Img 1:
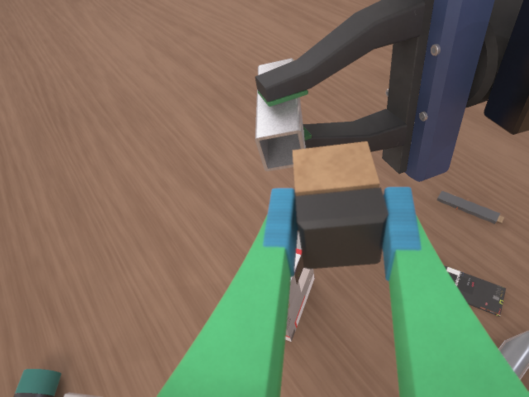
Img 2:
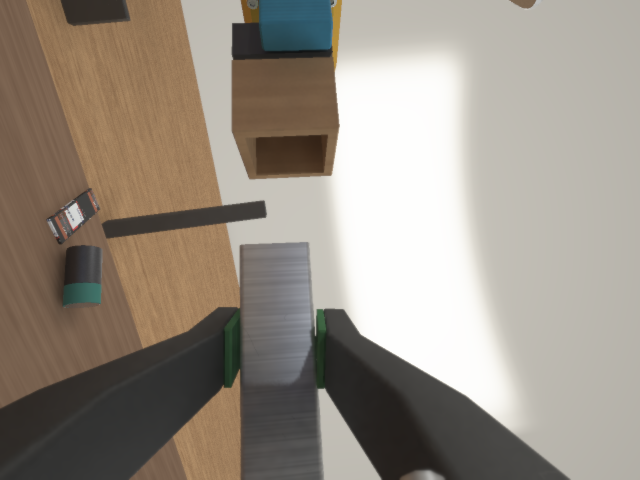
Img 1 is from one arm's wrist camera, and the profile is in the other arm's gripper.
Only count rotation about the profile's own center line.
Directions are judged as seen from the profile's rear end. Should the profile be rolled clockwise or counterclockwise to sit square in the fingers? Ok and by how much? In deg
counterclockwise, 4.1°
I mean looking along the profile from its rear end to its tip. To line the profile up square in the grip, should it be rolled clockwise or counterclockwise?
counterclockwise
